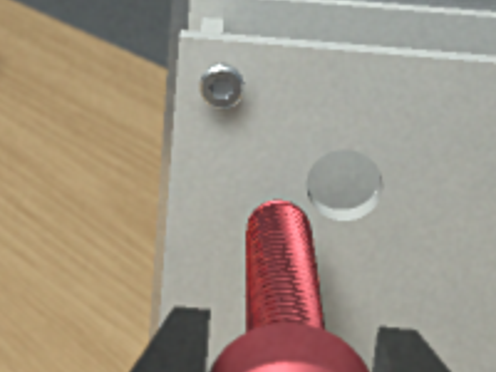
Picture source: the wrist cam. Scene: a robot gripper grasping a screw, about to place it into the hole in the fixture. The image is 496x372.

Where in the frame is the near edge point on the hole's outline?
(339, 150)
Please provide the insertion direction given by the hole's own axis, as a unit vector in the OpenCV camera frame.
[0.08, -0.21, 0.97]
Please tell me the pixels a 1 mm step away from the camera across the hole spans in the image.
7.7
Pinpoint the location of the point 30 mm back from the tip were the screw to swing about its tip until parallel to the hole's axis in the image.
(287, 365)
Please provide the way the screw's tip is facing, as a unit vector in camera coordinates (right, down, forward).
[0.08, -0.21, 0.97]
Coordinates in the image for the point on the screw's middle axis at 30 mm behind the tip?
(287, 365)
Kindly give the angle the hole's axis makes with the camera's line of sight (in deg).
23°
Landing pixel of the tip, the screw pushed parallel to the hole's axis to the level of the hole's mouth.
(278, 218)
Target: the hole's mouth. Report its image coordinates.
(344, 185)
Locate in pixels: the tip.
(278, 229)
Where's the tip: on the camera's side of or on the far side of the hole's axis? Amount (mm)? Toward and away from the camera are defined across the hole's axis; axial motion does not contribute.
Far side, 3 mm
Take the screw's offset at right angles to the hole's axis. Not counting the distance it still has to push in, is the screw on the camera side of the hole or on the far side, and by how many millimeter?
On the far side, 3 mm.
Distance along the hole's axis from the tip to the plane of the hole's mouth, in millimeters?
3 mm
